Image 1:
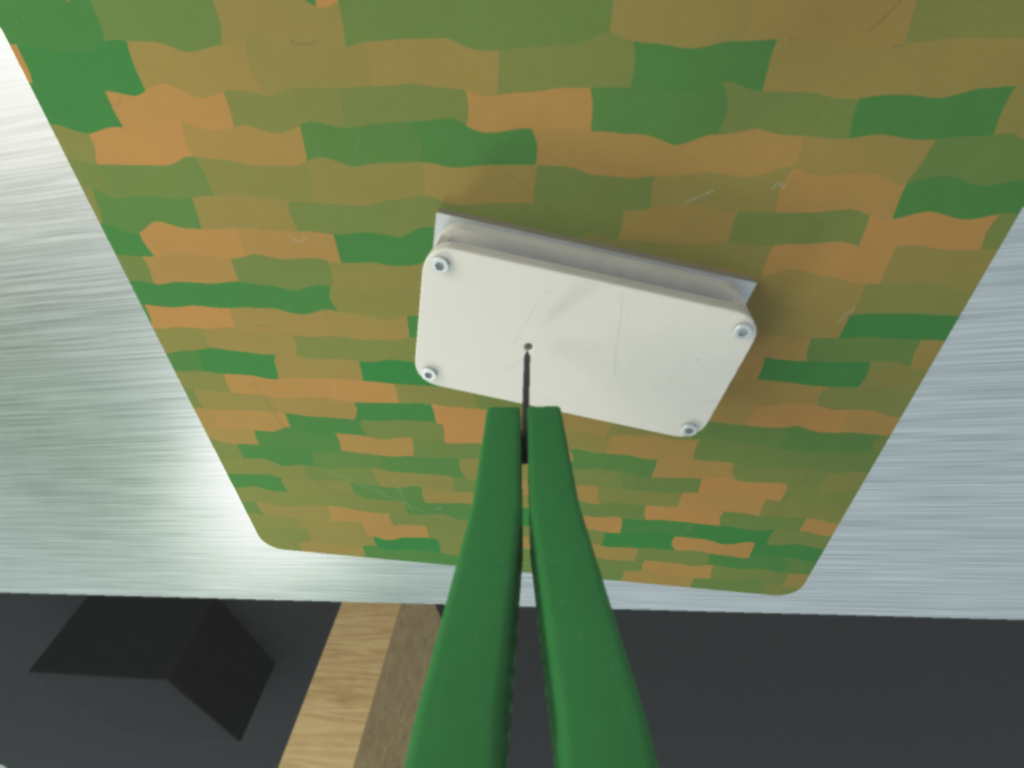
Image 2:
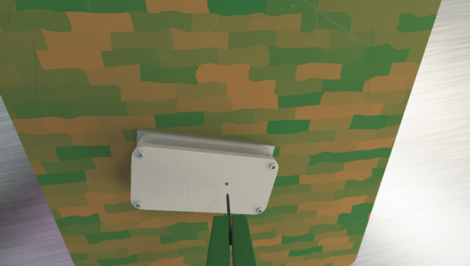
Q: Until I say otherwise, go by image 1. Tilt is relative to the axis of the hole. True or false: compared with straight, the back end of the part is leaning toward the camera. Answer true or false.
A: false
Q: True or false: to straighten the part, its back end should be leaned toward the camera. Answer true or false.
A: true
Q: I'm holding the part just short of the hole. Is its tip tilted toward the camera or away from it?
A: Toward the camera.
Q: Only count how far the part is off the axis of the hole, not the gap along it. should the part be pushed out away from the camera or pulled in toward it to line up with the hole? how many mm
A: pushed out away from the camera, 3.1 mm
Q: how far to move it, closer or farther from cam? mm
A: farther, 3.1 mm
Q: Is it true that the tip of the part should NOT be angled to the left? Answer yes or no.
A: yes
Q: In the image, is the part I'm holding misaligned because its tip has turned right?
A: No
